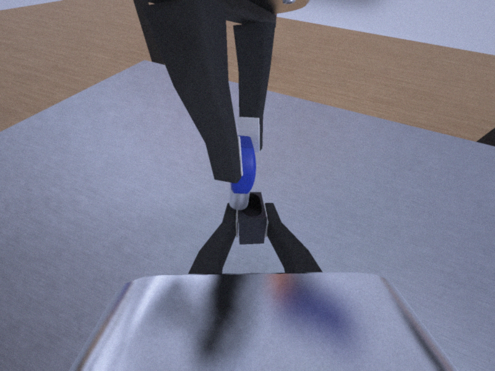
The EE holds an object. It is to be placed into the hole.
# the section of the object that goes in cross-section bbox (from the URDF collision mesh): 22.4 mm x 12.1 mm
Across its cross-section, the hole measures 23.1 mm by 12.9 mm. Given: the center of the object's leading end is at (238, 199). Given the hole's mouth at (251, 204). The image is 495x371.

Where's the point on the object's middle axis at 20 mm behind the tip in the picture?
(241, 173)
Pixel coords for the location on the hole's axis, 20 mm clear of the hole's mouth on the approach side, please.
(252, 178)
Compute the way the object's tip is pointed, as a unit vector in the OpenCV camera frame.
[-0.12, 0.82, 0.57]
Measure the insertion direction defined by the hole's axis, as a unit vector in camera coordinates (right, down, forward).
[-0.03, 0.82, 0.58]
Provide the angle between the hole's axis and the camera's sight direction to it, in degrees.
49.0°
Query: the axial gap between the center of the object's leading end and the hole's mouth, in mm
1.3 mm
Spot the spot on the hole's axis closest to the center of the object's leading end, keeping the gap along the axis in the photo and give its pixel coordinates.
(251, 202)
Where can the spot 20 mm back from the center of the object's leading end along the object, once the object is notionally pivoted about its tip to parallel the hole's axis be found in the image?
(238, 173)
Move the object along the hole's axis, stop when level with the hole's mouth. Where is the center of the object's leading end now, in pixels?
(238, 200)
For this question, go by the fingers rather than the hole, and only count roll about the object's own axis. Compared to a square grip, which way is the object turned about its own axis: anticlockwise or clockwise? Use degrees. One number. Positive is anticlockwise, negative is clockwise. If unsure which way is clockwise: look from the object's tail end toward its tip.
25.8
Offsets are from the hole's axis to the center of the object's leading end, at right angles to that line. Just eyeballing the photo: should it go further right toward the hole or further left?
It should go further right.
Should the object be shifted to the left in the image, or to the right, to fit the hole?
It should be shifted to the right.
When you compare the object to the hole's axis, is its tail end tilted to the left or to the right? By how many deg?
right, 5.2°
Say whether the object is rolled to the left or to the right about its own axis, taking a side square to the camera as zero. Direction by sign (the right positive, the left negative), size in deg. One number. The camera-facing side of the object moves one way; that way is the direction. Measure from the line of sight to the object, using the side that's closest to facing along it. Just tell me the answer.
7.3
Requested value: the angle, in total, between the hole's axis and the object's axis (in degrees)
5.2°
